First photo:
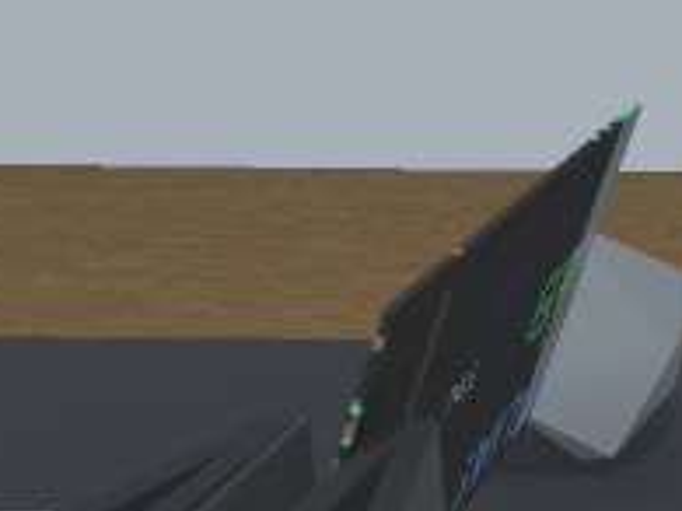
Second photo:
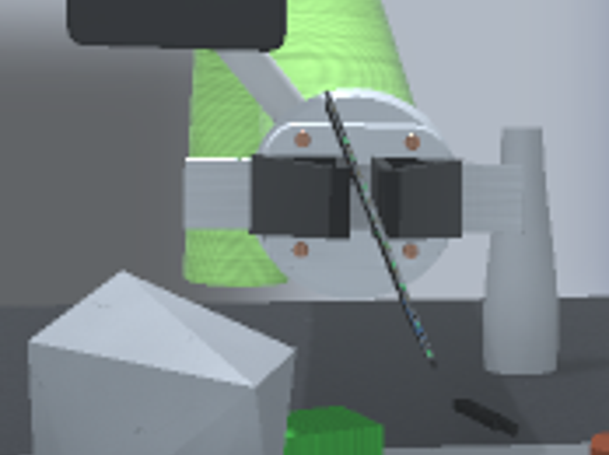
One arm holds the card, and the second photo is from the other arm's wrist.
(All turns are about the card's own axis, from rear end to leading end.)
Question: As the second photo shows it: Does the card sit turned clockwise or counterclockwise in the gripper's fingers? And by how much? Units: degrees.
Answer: counterclockwise, 22°
